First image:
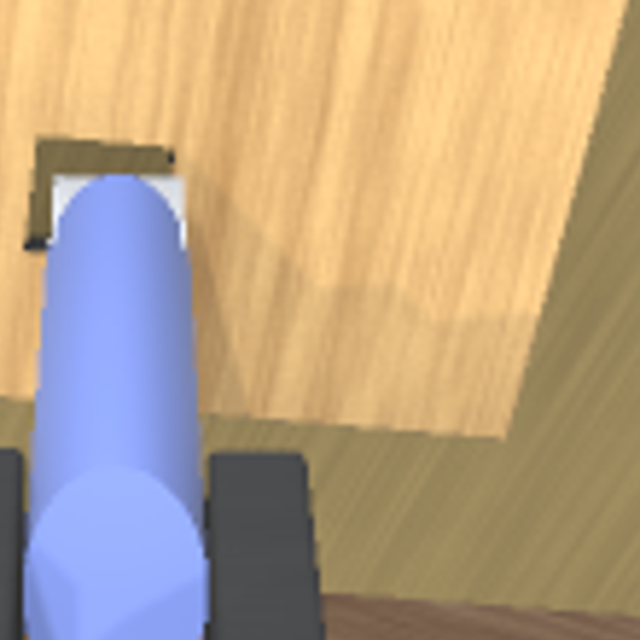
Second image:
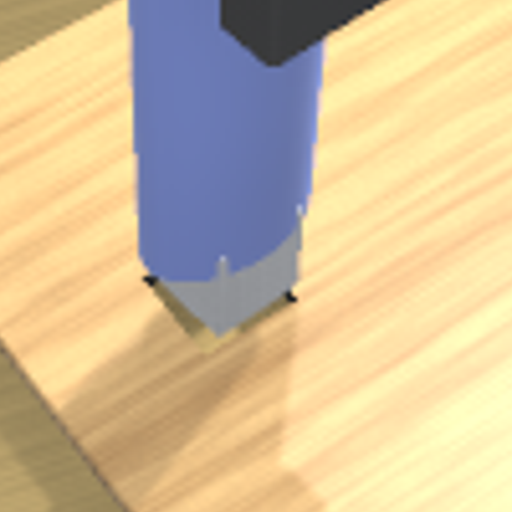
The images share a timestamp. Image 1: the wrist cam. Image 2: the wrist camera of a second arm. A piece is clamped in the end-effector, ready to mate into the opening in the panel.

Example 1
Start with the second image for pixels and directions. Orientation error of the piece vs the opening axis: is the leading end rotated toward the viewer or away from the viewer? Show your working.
Leading end at (223, 289)
30 mm back along its center line: (229, 100)
If it were straight, that would be at (211, 121)
The difference has a component of 20.9 px away from the viewer
At about 8.01 px/mm, that's 20.9 / 8.01 = 2.6 mm
Its tail end leans asin(2.6 / 30) = 5° that way, so its leading end points toward the viewer
Final answer: toward

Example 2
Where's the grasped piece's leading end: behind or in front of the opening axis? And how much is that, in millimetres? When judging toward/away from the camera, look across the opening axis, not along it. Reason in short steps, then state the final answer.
The second image: leading end at (223, 289), opening at (219, 288)
The first image: leading end at (118, 224), opening at (98, 200)
Let g be the gap along the axis, d the offset away from the second image's camera, and s the offset to the right in the second image
s ≈ 0.4 mm
In the second image it looks -0.1 mm out along the axis: 0.55 g + 0.83 d = -0.1
In the first image it looks 2.3 mm out along the axis: 0.53 g - 0.54 d - 0.65 s = 2.3
Solving: g = 2.8 mm, d = -2.0 mm
Final answer: in front, 2.0 mm

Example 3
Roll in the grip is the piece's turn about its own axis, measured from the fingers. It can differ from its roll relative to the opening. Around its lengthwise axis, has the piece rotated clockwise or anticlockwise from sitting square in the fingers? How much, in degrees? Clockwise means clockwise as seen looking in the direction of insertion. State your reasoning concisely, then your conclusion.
Across its leading end, its midline runs from (190, 311) to (255, 267)
Square in the fingers, that would run from (190, 311) to (255, 267)
So it's rolled about 0°
Final answer: 0°

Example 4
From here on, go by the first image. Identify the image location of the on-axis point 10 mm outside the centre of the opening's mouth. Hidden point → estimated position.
(100, 259)

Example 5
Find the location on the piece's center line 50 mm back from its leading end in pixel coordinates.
(115, 516)

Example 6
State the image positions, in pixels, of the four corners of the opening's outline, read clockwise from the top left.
(37, 134), (175, 148), (157, 263), (23, 251)

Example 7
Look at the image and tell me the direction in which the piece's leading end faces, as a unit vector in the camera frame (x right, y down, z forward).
[-0.02, -0.56, 0.83]

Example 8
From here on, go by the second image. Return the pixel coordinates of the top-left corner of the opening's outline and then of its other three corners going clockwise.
(141, 277), (234, 223), (298, 299), (205, 355)

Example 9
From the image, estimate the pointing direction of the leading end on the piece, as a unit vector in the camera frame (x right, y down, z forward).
[-0.06, 0.52, 0.86]

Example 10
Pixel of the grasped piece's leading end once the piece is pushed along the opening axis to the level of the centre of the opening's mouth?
(224, 302)

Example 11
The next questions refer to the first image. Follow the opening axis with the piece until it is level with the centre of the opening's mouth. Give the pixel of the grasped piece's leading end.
(117, 208)

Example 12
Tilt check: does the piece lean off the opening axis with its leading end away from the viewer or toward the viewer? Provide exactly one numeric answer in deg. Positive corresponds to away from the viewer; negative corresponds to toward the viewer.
6
